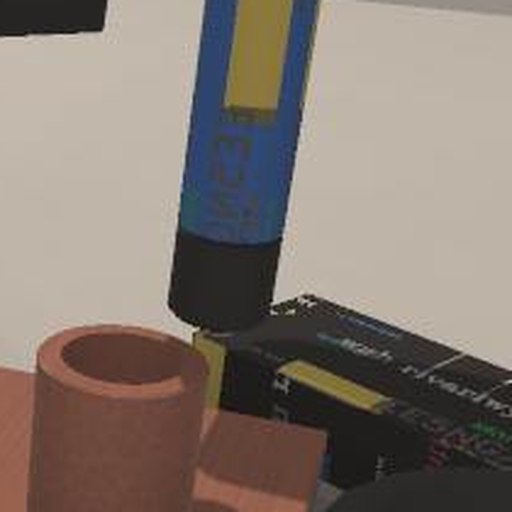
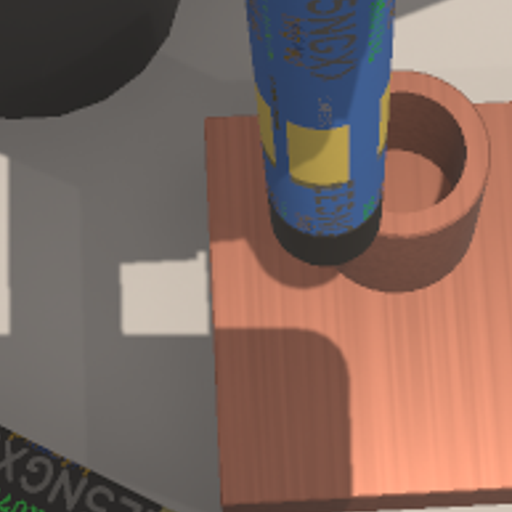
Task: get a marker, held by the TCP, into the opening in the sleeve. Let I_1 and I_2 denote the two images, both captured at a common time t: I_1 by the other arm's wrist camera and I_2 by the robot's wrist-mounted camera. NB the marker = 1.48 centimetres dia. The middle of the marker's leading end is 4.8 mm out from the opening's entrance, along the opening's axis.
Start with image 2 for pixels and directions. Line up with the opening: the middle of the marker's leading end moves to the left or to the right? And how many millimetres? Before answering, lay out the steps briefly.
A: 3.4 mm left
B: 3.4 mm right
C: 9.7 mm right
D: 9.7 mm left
Leading end at [325, 215], opening at [402, 152]
Gap along the axis ≈ 4.8 mm
Pushed straight in, it lands at [325, 227]
Its miss has a component of 71.0 px to the left
Scale that way ≈ 7.35 px/mm
Offset = 71.0 / 7.35 = 9.7 mm
Answer: C
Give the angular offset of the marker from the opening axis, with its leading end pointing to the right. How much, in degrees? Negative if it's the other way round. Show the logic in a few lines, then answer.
Leading end at [325, 215]
50 mm back along its center line: [321, 59]
If it were straight, that would be at [327, 59]
The difference has a component of 5.2 px to the left
At about 9.42 px/mm, that's 5.2 / 9.42 = 0.6 mm
Its back end leans asin(0.6 / 50) = 1° that way, so its leading end points to the right
Answer: 1
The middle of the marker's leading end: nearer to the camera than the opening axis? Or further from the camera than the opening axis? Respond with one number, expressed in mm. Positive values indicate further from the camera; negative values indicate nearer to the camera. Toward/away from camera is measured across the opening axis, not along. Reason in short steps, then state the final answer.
Image 2: leading end at [325, 215], opening at [402, 152]
Image 1: leading end at [217, 314], opening at [123, 357]
Let g be the gap along the axis, d the offset away from image 2's camera, and s the offset to the right in image 2
s ≈ -9.7 mm
In image 2 it looks -9.5 mm out along the axis: 0.36 g + 0.93 d + 0.05 s = -9.5
In image 1 it looks 7.4 mm out along the axis: 0.91 g - 0.38 d + 0.14 s = 7.4
Solving: g = 4.8 mm, d = -11.6 mm
Answer: -11.6
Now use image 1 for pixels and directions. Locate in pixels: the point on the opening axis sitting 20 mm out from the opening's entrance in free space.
[136, 222]
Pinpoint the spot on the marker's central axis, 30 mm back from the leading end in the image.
[247, 109]
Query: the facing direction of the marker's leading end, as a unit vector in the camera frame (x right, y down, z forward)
[-0.07, 0.90, 0.42]
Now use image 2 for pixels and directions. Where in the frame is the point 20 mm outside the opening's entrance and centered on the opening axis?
[408, 94]
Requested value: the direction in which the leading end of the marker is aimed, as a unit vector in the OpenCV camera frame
[0.01, 0.25, 0.97]
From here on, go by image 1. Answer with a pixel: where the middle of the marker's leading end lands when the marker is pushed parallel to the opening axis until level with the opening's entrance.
[213, 344]
